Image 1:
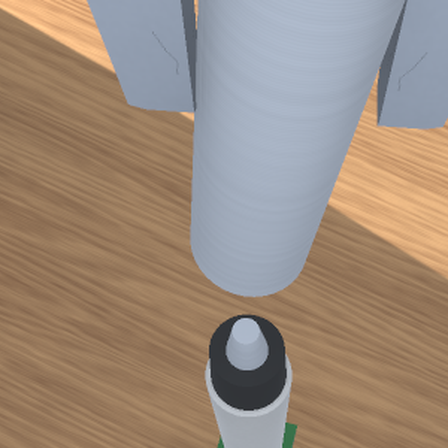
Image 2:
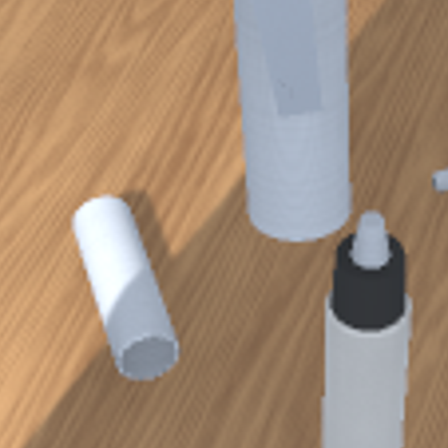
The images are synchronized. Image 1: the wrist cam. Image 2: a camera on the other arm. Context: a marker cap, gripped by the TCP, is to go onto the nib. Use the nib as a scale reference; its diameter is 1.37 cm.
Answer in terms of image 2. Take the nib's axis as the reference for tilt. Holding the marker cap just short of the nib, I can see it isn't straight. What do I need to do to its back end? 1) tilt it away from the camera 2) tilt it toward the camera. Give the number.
2
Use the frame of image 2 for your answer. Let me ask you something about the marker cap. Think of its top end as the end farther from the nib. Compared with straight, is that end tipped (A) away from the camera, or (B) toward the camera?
A
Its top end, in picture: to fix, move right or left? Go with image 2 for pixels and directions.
right
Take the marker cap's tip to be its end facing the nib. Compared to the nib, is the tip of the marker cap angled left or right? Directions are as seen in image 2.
Right.
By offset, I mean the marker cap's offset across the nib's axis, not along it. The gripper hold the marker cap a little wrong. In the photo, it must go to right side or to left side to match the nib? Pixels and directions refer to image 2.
Right side
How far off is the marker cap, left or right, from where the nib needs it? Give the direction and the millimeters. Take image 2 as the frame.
12.4 mm left
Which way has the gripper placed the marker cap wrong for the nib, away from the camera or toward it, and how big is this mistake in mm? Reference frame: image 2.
Toward the camera, 1.5 mm.
